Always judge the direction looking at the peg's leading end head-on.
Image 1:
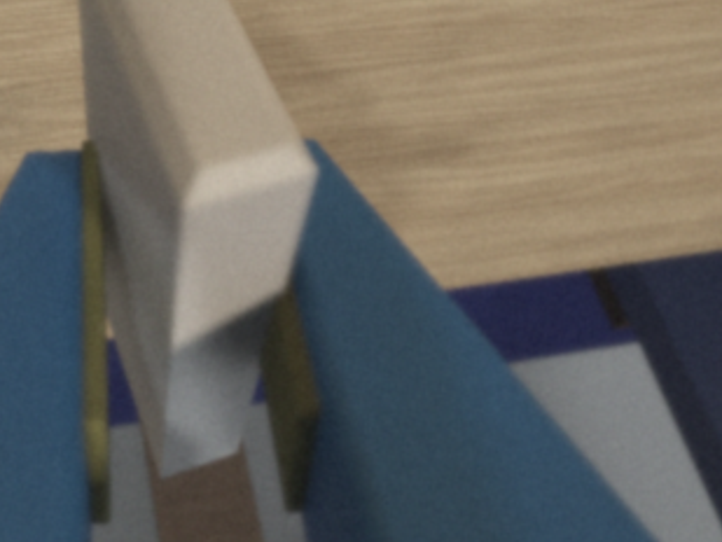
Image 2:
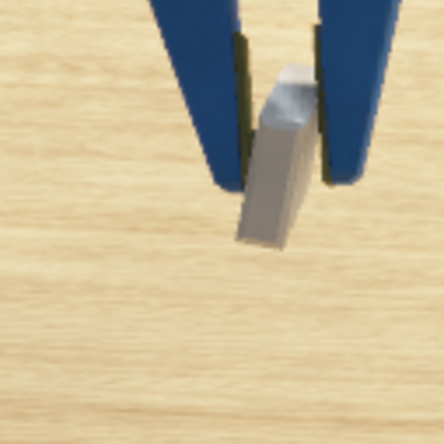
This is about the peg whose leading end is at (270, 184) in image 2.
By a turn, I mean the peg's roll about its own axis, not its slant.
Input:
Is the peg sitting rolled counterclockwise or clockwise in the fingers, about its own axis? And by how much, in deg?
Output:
clockwise, 16°

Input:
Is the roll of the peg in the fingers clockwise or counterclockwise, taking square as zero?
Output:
clockwise
